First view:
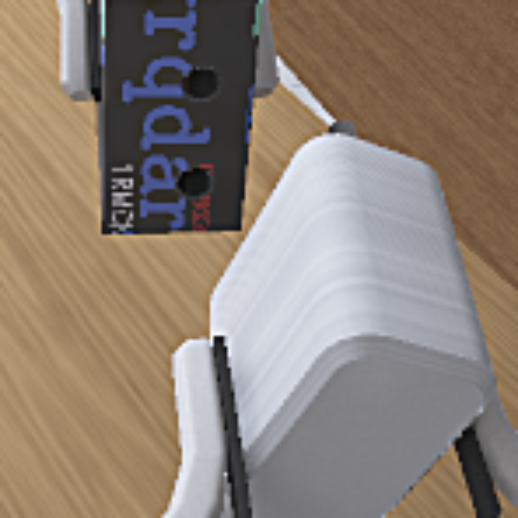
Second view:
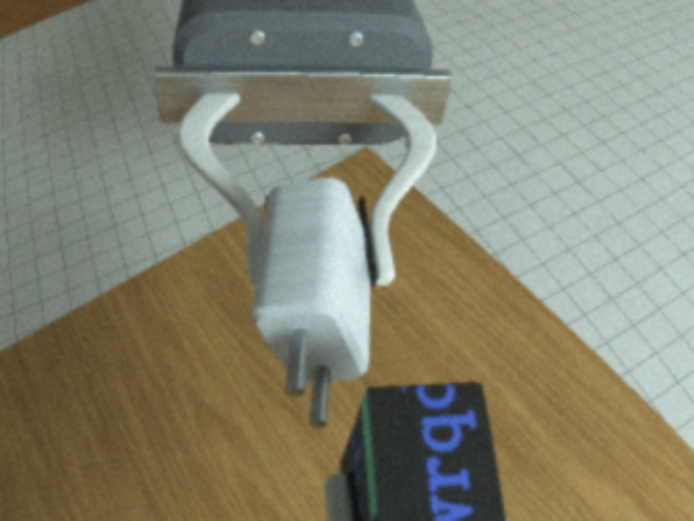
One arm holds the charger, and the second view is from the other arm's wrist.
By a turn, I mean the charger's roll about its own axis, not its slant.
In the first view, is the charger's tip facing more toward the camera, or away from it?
Away
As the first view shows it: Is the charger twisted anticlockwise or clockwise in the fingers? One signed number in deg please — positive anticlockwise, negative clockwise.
-21
